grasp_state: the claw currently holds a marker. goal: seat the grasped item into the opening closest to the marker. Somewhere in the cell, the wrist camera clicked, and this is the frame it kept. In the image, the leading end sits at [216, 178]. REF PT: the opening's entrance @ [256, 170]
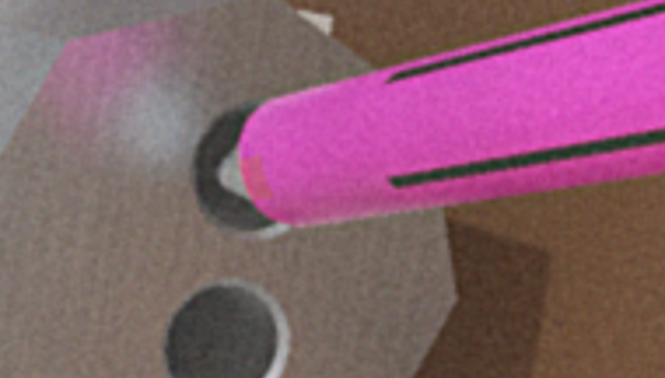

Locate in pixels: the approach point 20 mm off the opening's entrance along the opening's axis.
[349, 201]
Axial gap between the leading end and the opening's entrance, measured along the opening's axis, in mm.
2.0 mm
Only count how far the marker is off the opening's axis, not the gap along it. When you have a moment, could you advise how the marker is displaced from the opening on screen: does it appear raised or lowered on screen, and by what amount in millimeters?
Lowered, 1.9 mm
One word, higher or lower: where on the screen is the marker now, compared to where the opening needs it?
lower
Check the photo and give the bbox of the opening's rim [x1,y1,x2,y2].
[198, 107, 312, 232]
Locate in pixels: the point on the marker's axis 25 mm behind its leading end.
[357, 149]
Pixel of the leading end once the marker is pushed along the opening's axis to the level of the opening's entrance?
[208, 175]
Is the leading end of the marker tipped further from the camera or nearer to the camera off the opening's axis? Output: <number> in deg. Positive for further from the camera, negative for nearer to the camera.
-1
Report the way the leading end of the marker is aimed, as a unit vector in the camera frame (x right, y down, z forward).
[-0.56, 0.00, 0.83]
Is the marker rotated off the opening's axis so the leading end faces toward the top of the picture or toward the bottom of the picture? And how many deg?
Down, 15°
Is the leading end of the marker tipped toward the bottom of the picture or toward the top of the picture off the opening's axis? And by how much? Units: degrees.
Down, 15°
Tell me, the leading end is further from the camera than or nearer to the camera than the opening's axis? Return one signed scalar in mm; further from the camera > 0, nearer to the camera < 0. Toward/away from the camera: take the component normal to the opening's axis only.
-4.7
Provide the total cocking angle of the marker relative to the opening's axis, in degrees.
15°
